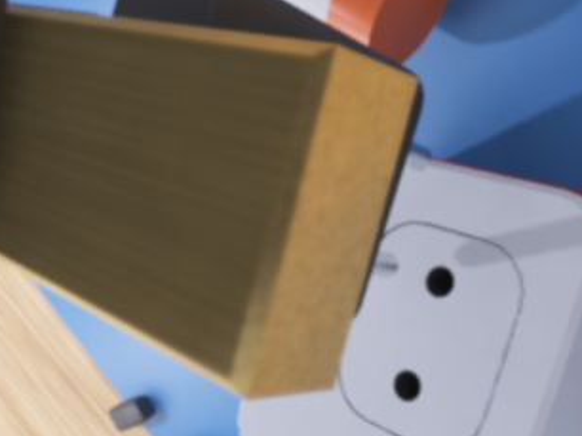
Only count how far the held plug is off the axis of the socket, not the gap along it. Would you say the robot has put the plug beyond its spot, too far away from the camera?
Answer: Yes

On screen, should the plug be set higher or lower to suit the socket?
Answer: lower

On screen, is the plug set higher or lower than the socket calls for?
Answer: higher

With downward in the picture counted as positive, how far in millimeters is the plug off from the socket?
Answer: -20.1 mm
